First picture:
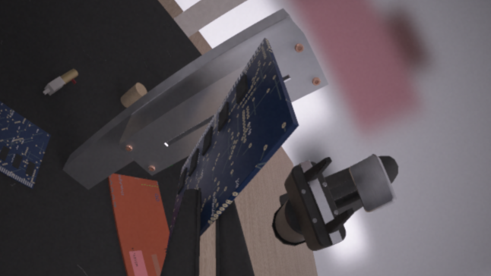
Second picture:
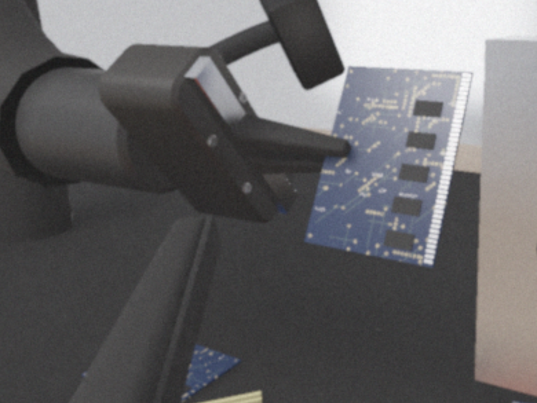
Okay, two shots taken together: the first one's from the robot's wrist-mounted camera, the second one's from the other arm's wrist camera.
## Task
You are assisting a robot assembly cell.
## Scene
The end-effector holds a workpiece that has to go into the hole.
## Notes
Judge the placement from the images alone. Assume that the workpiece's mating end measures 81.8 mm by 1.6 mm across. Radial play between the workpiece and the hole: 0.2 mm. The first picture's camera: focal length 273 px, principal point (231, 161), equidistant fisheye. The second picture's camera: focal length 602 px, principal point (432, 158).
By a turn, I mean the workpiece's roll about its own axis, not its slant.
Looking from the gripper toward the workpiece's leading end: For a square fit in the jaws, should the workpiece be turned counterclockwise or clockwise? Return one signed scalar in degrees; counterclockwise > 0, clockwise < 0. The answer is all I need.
25
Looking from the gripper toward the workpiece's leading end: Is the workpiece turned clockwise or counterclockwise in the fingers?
Clockwise
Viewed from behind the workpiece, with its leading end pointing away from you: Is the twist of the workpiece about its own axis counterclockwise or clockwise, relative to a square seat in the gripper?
Clockwise
